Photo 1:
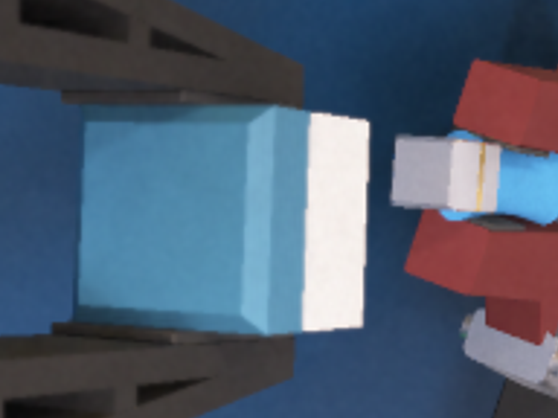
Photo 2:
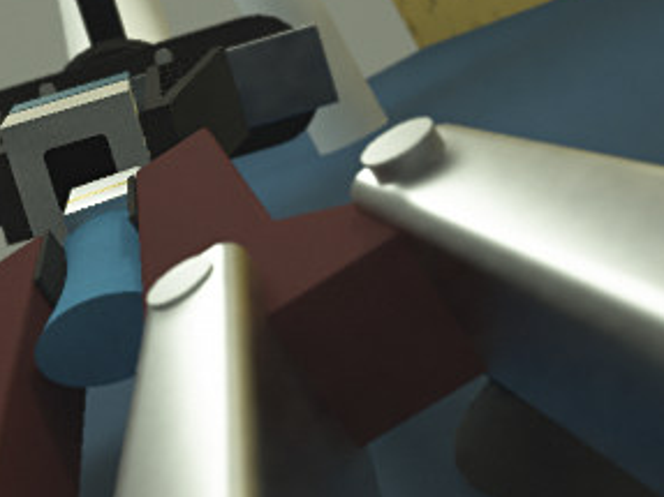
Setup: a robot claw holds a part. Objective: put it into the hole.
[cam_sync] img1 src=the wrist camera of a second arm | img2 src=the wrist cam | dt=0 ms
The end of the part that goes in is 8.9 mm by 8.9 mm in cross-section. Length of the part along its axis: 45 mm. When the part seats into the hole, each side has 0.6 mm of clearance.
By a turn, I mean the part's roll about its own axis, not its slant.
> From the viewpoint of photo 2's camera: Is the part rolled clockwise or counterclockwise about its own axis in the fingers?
clockwise
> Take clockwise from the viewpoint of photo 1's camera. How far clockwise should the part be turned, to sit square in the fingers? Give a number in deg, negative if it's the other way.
14
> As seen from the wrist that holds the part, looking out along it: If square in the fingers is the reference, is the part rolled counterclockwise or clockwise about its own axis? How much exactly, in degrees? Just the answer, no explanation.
clockwise, 14°
